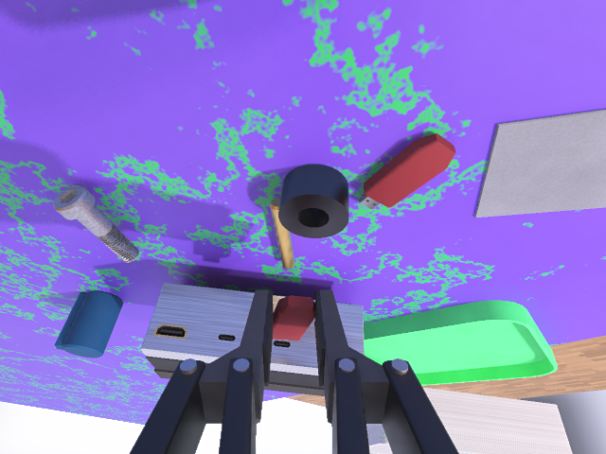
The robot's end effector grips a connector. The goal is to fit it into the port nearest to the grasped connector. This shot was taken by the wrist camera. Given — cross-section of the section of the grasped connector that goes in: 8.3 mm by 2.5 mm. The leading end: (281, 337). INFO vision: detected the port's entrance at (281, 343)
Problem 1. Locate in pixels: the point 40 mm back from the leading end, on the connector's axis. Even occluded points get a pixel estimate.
(300, 302)
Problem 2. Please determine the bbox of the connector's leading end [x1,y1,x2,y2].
[272, 334, 289, 340]
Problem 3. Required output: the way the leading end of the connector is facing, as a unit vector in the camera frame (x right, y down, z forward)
[-0.21, 0.57, 0.80]
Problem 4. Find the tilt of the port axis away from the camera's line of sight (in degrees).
18 degrees
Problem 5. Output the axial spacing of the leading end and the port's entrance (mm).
19.3 mm
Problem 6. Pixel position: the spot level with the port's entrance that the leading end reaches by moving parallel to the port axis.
(279, 350)
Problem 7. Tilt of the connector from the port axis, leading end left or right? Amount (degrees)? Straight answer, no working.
left, 7 degrees
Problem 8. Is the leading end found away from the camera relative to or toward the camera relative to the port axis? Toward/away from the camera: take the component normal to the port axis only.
toward
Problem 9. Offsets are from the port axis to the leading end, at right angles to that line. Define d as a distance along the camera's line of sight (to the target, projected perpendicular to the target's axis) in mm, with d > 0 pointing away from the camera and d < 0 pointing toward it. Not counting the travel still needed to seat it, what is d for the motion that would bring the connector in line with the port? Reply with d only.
3.4
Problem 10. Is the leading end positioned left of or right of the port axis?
left
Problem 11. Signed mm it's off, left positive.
0.9 mm
